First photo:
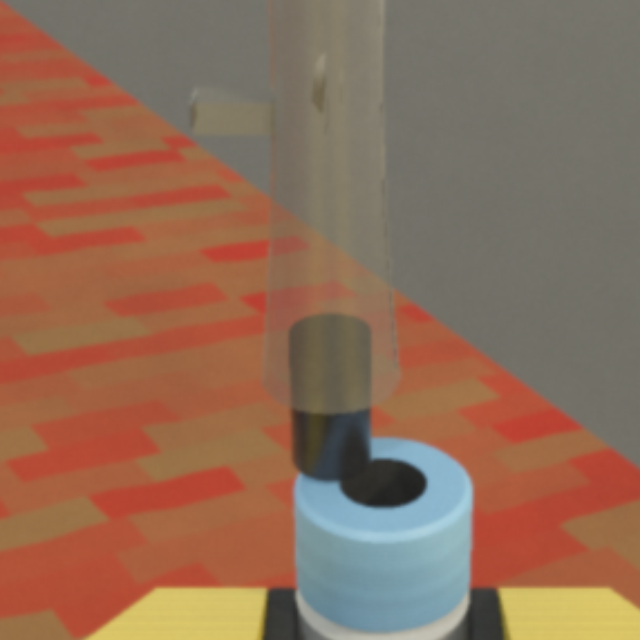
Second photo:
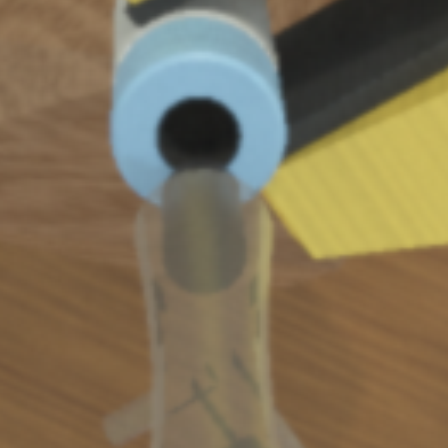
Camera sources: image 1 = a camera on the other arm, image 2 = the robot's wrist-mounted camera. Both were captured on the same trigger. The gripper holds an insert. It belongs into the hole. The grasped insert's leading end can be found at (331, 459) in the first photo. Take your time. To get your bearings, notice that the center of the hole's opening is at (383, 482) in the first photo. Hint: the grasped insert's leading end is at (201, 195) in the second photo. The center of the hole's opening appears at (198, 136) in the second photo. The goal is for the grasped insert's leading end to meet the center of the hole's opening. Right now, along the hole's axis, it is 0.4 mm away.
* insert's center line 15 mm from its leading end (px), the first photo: (328, 235)
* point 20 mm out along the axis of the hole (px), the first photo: (384, 174)
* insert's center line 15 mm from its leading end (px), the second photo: (207, 303)
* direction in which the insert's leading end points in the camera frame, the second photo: [-0.02, -0.27, 0.96]
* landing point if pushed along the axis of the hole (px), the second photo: (201, 192)
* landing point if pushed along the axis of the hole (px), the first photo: (331, 465)
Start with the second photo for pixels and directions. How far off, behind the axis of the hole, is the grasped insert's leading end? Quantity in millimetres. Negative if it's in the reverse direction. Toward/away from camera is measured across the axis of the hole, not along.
+3.7
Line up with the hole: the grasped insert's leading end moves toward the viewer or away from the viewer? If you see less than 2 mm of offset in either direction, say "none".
toward
